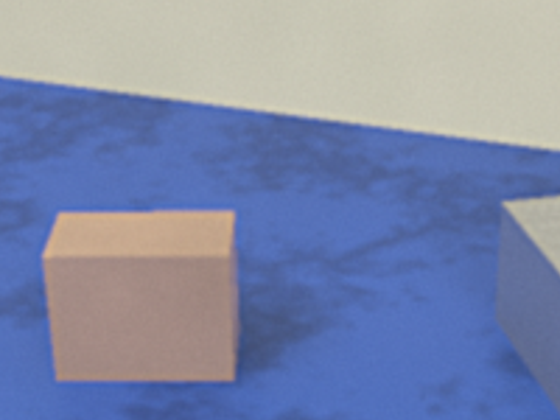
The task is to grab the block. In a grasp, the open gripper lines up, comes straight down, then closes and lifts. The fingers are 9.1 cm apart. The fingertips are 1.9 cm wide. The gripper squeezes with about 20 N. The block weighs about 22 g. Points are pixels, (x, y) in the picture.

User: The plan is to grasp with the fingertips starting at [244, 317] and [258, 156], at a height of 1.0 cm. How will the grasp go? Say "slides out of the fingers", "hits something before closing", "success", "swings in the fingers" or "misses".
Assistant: hits something before closing
